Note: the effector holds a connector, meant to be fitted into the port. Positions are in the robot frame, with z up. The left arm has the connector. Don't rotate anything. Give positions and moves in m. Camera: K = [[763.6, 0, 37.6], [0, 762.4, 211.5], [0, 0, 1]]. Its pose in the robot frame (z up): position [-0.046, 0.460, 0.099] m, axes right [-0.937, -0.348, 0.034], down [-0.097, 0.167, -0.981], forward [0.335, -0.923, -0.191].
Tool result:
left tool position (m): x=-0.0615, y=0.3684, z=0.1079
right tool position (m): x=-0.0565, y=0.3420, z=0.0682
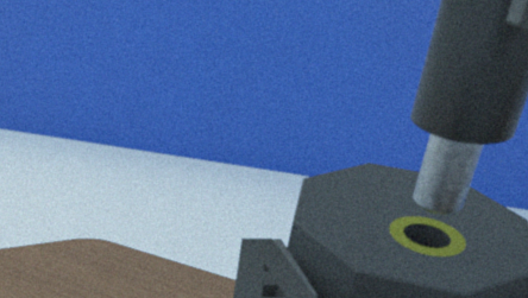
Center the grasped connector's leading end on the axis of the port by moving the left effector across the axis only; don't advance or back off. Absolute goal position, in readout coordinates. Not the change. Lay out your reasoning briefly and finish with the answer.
Now at x=-0.0615, y=0.3684, z=0.1079
Move by x=-0.0009, y=-0.0035, z=0.0013
x: -0.0615 - 0.0009 = -0.0624
y: 0.3684 - 0.0035 = 0.3649
z: 0.1079 + 0.0013 = 0.1092
Final answer: x=-0.0624, y=0.3649, z=0.1092
